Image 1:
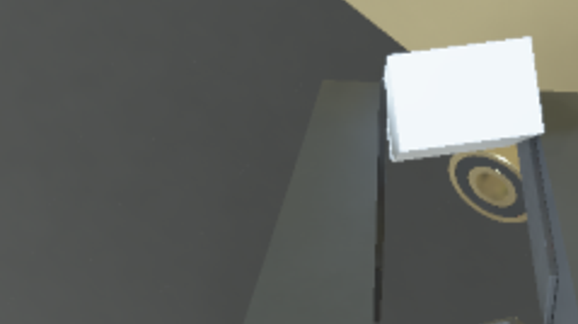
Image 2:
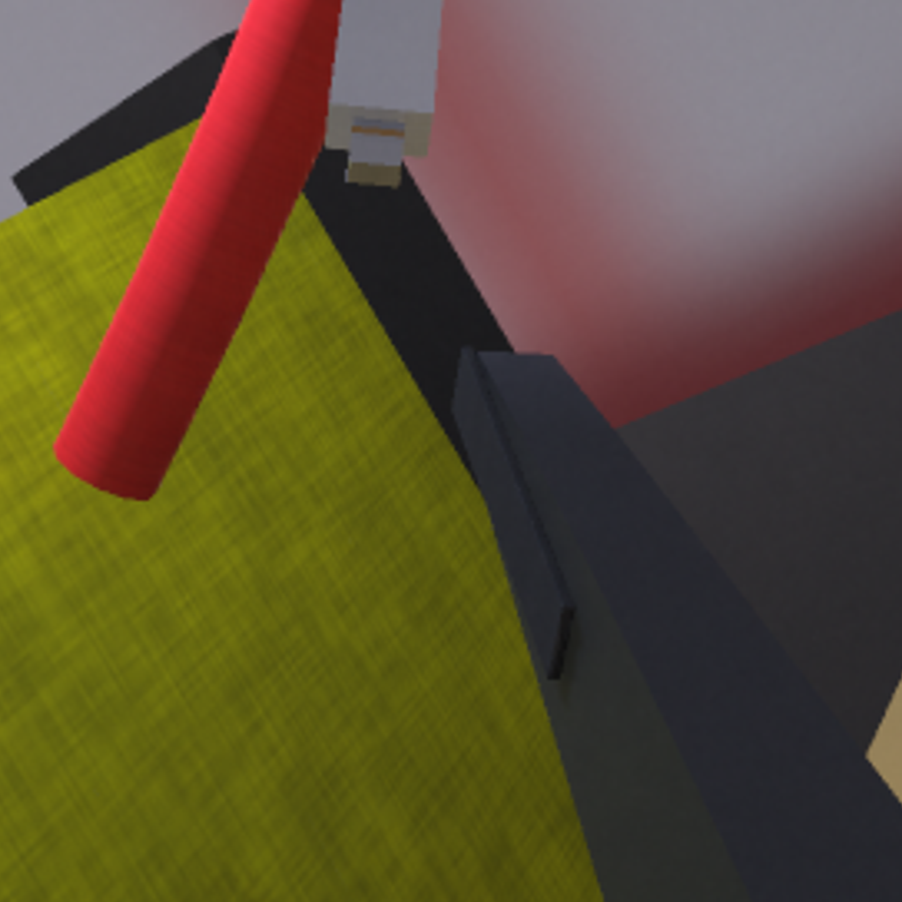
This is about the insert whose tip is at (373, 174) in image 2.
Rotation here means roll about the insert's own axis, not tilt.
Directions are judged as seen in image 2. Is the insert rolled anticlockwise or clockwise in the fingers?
clockwise

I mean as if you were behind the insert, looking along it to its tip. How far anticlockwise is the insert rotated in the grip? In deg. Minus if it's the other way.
10

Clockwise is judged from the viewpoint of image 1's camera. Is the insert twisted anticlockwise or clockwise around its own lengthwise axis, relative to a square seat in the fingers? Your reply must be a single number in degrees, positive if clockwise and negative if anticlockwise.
-10
